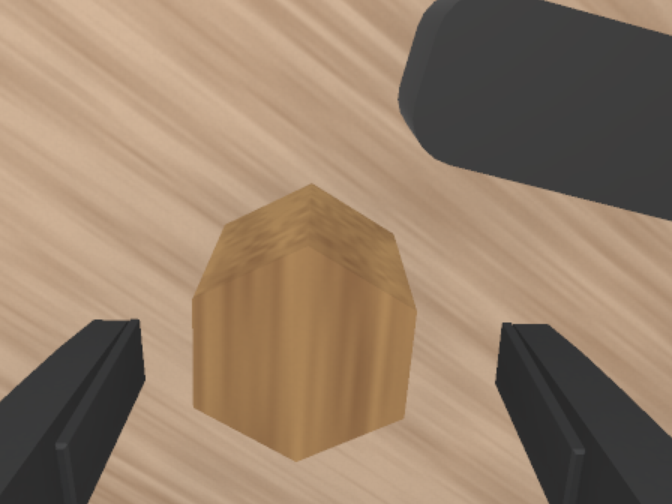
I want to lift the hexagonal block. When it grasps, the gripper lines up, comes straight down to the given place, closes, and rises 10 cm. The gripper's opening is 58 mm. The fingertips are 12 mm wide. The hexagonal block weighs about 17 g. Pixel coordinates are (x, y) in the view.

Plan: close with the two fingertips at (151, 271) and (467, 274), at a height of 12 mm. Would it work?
Yes.
